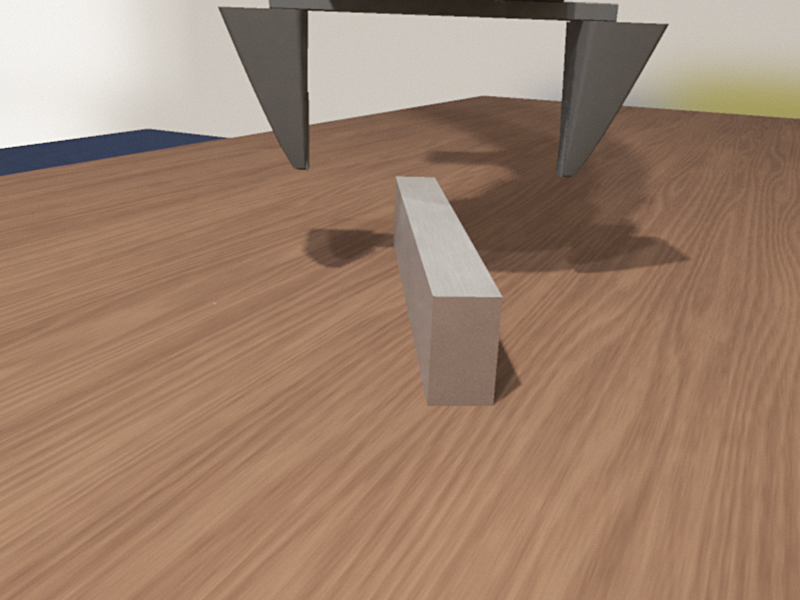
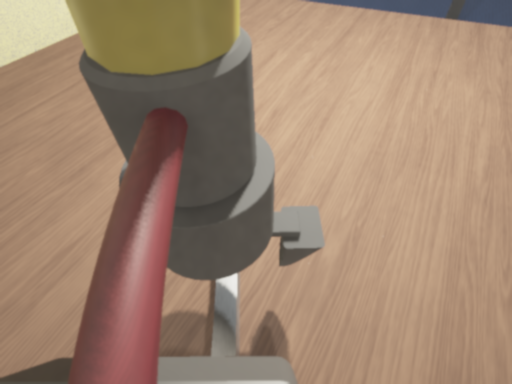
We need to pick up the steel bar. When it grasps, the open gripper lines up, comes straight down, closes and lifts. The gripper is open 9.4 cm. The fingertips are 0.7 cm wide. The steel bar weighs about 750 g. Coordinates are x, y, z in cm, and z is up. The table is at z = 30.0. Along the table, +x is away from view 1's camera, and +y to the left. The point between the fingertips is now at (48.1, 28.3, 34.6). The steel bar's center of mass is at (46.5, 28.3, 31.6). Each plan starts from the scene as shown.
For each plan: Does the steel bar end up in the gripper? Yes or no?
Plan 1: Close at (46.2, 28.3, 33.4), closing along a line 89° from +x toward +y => No
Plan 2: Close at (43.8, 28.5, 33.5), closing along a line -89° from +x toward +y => No
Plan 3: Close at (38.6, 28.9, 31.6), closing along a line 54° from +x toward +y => No
